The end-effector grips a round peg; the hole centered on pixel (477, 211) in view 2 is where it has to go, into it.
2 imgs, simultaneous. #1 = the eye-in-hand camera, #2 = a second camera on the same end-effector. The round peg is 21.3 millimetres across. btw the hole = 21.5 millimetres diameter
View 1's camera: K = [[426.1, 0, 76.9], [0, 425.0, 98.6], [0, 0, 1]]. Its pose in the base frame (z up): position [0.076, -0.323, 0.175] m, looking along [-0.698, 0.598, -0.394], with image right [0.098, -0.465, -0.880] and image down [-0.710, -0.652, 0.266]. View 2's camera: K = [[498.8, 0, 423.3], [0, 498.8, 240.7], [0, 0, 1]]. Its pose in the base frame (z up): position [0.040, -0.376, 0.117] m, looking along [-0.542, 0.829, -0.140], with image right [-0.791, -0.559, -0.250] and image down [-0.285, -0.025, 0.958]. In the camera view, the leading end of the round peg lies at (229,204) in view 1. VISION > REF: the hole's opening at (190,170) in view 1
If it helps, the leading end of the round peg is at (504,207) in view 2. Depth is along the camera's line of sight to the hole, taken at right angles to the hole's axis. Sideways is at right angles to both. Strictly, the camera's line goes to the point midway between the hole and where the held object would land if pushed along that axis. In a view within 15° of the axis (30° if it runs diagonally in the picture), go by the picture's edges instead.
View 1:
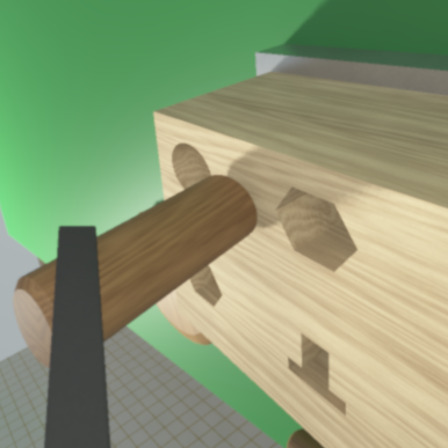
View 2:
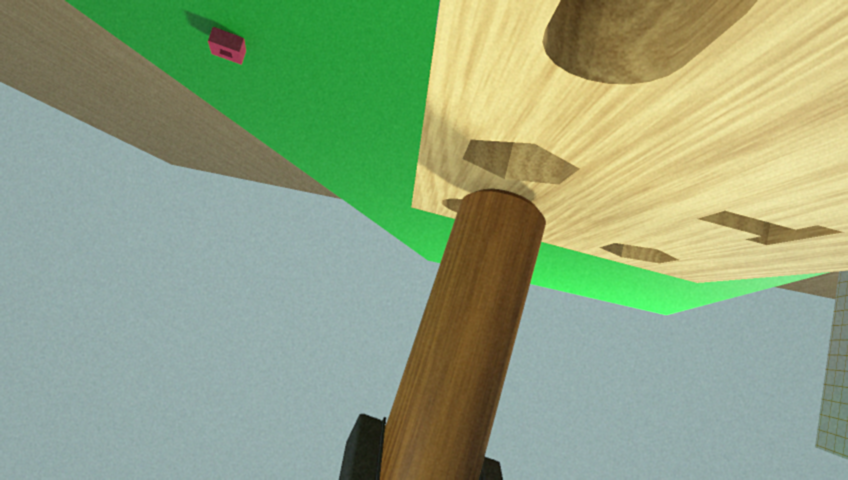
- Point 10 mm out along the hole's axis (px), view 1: (169,180)
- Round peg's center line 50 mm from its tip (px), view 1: (117,274)
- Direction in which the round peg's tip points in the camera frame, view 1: [0.78, -0.22, 0.59]
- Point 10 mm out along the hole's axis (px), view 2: (469,244)
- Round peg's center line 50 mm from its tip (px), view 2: (443,411)
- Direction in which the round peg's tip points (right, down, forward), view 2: [0.31, -0.89, 0.34]
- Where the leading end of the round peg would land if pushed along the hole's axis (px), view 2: (506,199)
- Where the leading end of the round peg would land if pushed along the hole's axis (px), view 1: (234,201)
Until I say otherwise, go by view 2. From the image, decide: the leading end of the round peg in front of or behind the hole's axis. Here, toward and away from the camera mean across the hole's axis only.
In front
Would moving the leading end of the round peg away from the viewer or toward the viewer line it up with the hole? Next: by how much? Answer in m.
Away, 0.0196 m
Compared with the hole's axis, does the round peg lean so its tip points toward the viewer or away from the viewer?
Away
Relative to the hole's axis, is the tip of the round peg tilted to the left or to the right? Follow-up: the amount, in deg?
Right, 3°
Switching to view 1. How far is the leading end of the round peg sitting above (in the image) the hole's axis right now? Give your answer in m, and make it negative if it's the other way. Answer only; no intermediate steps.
-0.0152
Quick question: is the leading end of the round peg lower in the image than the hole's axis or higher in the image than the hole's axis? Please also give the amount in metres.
Lower, 0.0152 m
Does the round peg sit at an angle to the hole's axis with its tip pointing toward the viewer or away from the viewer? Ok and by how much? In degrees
Away, 12°
